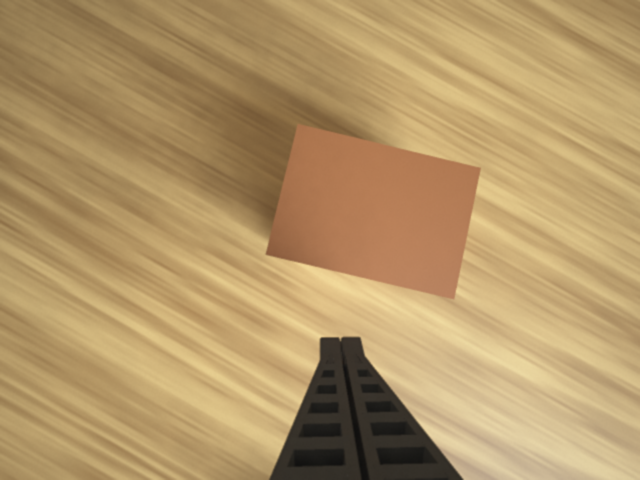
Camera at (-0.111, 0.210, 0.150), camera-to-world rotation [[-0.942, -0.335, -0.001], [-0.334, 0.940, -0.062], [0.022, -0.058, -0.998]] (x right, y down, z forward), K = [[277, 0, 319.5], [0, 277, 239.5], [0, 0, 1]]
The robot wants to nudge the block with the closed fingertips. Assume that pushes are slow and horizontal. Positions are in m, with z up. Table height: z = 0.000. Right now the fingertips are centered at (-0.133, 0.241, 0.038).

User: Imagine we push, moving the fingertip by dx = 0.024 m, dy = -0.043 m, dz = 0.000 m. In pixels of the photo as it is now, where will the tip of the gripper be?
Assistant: (319, 225)

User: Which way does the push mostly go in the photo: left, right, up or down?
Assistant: up

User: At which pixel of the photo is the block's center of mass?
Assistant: (363, 219)

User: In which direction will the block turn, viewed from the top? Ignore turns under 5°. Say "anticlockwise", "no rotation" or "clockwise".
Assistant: clockwise

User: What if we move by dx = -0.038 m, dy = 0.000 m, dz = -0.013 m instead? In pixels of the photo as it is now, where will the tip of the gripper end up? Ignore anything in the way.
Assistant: (417, 366)

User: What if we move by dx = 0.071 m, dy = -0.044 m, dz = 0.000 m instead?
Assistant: (210, 185)

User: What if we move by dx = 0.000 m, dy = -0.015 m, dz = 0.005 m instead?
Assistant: (353, 314)

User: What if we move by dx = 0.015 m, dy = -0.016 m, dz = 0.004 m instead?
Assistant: (317, 297)
